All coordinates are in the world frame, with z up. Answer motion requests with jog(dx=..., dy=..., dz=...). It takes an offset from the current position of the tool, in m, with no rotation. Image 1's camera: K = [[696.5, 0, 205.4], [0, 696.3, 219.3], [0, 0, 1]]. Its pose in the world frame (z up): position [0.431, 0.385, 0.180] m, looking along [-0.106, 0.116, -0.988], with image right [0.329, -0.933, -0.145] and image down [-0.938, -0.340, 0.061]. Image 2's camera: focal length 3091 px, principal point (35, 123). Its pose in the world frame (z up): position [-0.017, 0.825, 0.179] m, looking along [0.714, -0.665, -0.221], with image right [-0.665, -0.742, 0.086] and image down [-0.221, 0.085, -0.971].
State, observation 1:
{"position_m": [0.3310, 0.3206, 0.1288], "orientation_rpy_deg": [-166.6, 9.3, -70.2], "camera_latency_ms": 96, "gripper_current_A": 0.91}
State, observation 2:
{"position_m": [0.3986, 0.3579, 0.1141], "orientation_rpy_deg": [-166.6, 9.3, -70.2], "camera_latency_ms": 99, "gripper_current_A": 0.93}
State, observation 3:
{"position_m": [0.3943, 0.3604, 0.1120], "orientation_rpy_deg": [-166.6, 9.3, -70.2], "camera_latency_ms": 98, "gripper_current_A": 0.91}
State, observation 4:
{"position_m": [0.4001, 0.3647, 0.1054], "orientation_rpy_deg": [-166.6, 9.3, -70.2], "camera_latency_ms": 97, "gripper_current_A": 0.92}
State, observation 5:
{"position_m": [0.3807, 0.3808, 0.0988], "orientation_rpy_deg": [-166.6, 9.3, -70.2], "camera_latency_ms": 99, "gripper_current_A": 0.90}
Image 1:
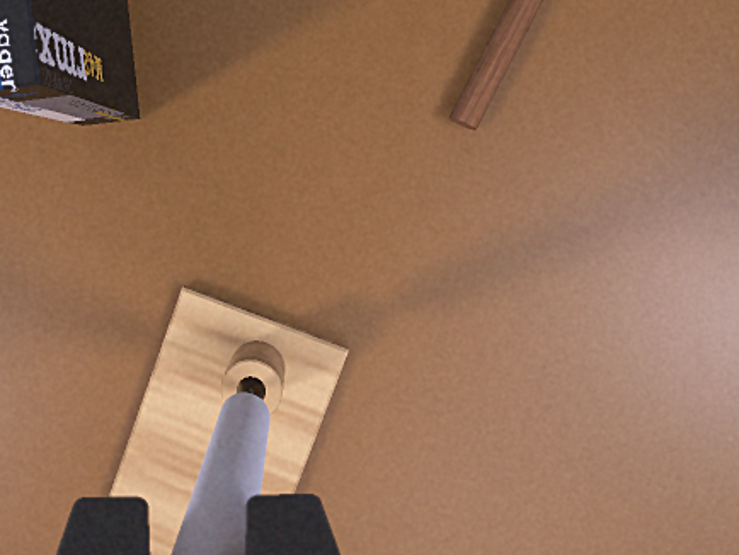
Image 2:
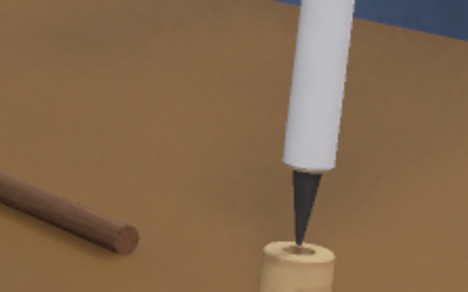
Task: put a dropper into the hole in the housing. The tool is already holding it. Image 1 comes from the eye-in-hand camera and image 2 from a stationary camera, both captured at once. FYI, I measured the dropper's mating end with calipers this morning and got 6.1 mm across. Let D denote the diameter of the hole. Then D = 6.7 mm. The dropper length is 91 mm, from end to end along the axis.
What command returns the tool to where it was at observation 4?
jog(dx=0.0194, dy=-0.0161, dz=0.0066)
